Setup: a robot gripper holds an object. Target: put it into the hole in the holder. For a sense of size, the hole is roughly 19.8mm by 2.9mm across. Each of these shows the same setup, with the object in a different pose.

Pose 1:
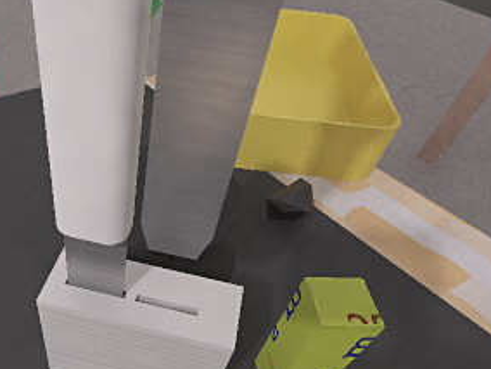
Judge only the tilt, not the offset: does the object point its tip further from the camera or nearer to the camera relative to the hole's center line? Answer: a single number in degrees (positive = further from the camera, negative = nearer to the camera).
0
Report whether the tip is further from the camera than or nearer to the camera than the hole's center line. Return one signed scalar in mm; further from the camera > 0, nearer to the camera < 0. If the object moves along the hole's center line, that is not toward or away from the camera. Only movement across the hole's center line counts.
-1
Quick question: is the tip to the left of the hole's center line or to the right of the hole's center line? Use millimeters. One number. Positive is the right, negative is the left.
-1
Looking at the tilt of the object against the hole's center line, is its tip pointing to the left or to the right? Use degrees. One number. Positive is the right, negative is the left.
0

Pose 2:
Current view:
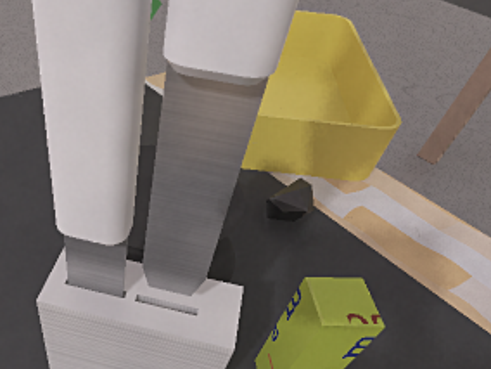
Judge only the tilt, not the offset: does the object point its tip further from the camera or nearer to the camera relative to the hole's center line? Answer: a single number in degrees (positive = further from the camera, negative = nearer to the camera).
0
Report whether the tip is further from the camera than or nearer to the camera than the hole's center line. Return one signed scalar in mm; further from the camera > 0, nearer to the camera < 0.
0
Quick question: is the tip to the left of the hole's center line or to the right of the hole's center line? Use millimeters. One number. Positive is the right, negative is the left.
0
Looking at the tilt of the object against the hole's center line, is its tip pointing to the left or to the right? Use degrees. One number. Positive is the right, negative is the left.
0

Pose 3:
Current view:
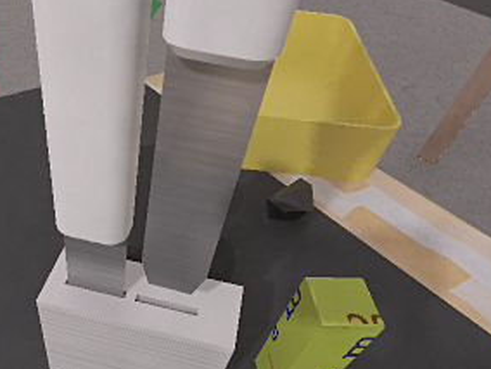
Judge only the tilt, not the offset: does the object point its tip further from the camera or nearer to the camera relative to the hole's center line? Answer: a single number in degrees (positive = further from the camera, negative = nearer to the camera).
0
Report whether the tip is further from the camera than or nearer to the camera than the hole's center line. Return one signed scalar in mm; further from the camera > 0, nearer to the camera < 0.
-2
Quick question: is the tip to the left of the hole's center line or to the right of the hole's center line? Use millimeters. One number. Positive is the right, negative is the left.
0
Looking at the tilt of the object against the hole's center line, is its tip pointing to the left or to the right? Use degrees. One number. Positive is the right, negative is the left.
0

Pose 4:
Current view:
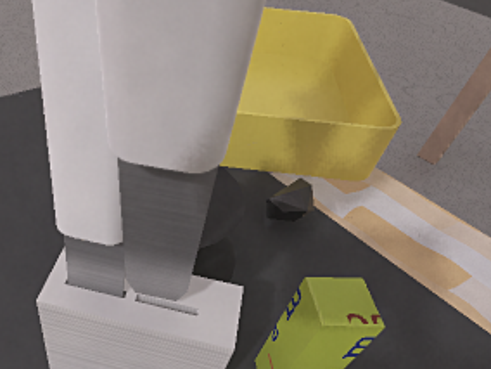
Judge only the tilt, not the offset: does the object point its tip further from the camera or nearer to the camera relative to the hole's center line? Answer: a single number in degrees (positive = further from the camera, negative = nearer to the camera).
16
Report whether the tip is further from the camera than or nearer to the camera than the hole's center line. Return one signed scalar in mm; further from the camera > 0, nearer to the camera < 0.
0
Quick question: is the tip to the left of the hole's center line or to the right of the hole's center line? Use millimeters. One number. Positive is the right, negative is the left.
-4
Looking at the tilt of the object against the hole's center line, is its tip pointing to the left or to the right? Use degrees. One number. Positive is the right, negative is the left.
2

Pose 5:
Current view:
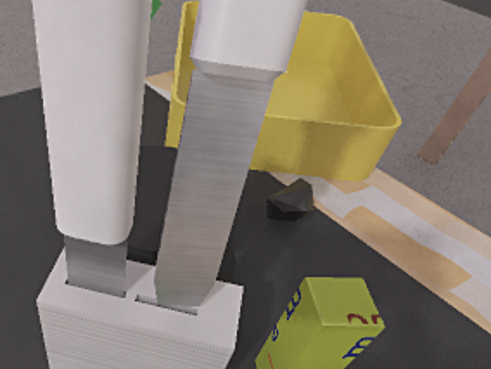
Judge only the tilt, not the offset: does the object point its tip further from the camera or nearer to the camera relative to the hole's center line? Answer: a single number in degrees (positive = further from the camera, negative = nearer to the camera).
-18
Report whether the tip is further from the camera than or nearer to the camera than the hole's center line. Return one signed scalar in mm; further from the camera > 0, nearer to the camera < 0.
-1
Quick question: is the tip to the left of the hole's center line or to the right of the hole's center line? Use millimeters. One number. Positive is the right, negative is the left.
4

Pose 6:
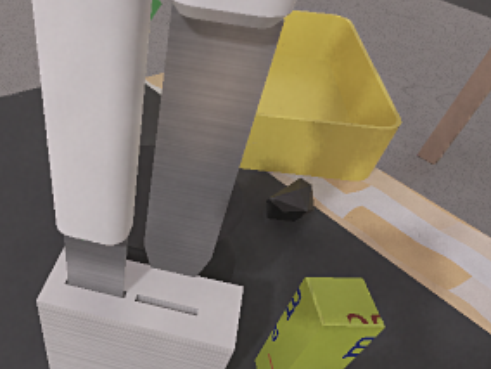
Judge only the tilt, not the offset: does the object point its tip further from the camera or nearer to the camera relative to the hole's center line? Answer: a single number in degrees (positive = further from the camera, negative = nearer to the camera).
0
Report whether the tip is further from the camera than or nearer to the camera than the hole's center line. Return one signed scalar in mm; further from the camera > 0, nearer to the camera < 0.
0
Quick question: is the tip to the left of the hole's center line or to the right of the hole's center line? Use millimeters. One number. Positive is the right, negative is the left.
0
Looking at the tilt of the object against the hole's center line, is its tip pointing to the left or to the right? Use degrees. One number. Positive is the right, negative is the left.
0

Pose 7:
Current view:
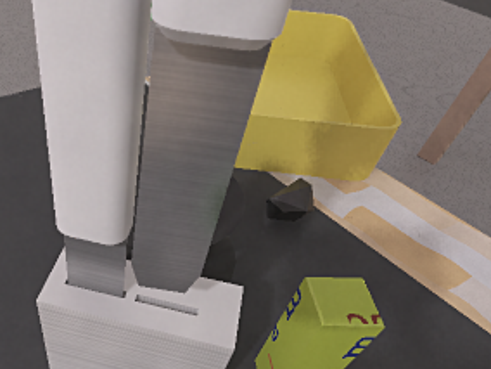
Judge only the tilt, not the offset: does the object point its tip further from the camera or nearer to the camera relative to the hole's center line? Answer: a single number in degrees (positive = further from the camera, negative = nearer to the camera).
0
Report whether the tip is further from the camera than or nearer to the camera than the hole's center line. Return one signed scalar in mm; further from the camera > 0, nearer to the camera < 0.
-6
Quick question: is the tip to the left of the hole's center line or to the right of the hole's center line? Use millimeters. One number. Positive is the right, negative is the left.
-2
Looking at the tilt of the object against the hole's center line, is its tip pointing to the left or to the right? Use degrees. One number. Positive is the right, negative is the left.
0

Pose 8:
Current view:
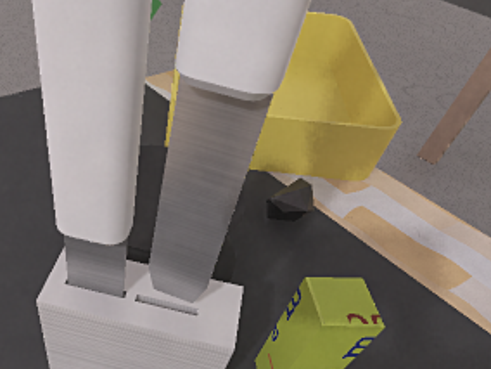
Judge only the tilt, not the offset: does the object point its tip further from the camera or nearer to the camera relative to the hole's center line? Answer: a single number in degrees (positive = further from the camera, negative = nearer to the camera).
-2
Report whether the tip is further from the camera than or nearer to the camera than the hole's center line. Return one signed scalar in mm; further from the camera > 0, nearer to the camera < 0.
2
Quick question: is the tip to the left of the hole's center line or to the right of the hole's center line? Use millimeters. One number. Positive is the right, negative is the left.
1
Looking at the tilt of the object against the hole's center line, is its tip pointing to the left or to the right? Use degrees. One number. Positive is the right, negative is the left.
-1
